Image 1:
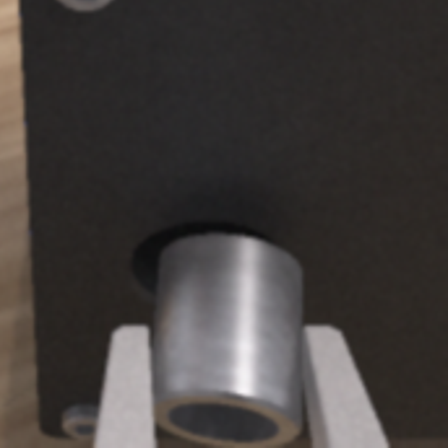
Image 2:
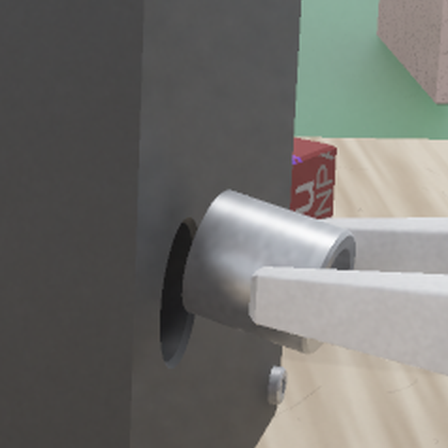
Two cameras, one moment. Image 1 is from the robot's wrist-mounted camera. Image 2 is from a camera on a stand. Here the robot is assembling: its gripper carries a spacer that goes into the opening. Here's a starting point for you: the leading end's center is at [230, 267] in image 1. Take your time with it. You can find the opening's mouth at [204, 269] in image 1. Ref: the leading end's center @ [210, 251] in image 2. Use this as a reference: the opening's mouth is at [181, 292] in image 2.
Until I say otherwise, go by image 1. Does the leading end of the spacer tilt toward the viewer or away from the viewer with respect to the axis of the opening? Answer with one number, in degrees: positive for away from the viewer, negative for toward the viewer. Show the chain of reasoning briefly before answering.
If it were straight, the spacer would be seen about 57° from end-on
It's seen about 66° from end-on
Its back end leans 66 - 57 = 9° away from the viewer, so its leading end points toward the viewer
So: -9

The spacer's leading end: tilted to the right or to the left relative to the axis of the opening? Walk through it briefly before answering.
Leading end at [230, 267]
10 mm back along its center line: [225, 374]
If it were straight, that would be at [243, 367]
The difference has a component of 18.4 px to the left
At about 11.06 px/mm, that's 18.4 / 11.06 = 1.7 mm
Its back end leans asin(1.7 / 10) = 10° that way, so its leading end points to the right
So: Right

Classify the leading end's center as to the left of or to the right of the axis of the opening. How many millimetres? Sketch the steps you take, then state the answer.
Leading end at [230, 267], opening at [204, 269]
Gap along the axis ≈ 2.5 mm
Pushed straight in, it lands at [227, 244]
Its miss has a component of 26.0 px to the right
Scale that way ≈ 9.92 px/mm
Offset = 26.0 / 9.92 = 2.6 mm
So: Right, 2.6 mm

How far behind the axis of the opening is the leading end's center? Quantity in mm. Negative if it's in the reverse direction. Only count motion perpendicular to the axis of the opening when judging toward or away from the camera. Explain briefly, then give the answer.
Image 1: leading end at [230, 267], opening at [204, 269]
Image 2: leading end at [210, 251], opening at [181, 292]
Let g be the gap along the axis, d the offset away from image 1's camera, and s the offset to the right in image 1
s ≈ 2.6 mm
In image 1 it looks 0.0 mm out along the axis: 0.84 g + 0.54 d - 0.01 s = 0.0
In image 2 it looks -4.7 mm across the axis (down is positive): 0.89 d - 0.46 s = -4.7
Solving: g = 2.6 mm, d = -3.9 mm
So: -3.9

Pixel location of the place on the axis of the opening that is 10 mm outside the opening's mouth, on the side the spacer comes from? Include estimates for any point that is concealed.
[214, 365]

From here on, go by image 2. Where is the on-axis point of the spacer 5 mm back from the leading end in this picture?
[253, 266]

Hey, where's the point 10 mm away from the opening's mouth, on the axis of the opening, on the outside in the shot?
[272, 304]

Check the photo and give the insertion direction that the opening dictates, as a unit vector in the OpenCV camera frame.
[-0.97, -0.11, 0.19]

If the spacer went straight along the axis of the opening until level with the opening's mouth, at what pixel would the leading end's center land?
[187, 248]
